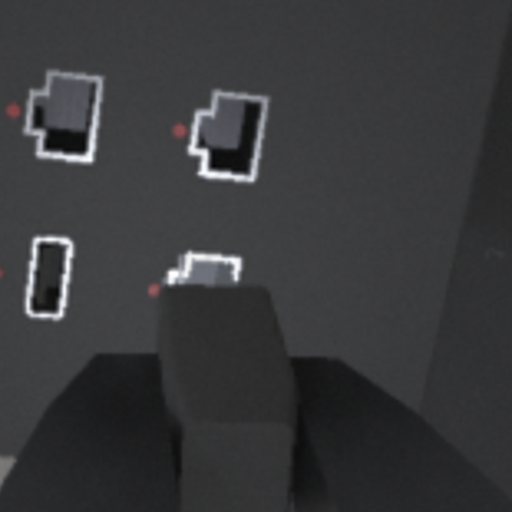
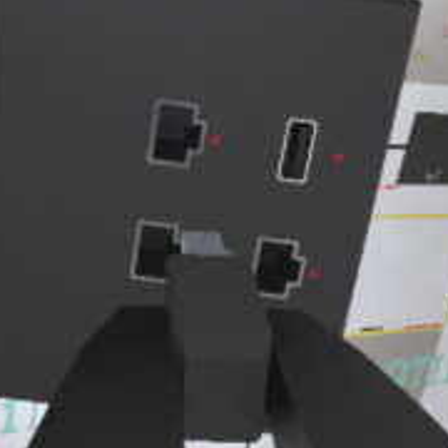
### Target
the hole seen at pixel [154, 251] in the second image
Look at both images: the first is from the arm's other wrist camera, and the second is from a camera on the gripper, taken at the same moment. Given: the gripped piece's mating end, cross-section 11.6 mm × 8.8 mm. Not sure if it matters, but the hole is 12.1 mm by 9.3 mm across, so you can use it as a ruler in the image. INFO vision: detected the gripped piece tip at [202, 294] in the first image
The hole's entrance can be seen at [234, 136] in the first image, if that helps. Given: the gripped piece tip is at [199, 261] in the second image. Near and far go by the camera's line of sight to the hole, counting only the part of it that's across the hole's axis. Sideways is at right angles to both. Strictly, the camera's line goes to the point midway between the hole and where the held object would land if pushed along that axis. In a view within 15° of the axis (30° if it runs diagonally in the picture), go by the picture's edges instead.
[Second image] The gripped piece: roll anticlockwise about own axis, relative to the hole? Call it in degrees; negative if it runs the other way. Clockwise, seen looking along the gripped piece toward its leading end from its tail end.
6

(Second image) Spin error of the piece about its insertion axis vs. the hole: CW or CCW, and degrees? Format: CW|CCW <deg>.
CCW 6

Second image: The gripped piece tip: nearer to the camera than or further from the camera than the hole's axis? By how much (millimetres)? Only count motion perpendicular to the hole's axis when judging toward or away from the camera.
12.4 mm nearer

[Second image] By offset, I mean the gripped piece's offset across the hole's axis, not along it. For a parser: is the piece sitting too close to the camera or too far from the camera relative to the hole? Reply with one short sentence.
It is too close to the camera.

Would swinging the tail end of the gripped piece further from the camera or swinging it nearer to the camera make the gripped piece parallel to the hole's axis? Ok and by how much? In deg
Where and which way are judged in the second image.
1° further

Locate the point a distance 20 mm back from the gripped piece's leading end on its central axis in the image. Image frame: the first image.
[214, 362]

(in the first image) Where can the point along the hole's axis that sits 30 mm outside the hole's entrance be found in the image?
[263, 197]

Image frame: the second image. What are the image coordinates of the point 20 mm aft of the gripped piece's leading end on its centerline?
[208, 312]

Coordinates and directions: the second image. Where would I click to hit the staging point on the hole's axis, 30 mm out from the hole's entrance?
[152, 319]

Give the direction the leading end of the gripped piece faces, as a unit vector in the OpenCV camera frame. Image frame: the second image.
[0.00, -0.32, 0.95]

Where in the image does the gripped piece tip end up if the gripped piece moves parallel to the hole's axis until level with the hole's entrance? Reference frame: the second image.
[193, 196]

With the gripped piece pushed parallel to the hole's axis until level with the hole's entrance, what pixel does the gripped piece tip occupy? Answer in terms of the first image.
[180, 215]

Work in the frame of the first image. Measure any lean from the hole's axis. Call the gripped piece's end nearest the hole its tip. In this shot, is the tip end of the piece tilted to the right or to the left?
It's tilted to the right.

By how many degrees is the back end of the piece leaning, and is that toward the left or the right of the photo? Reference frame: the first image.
2°, toward the left.
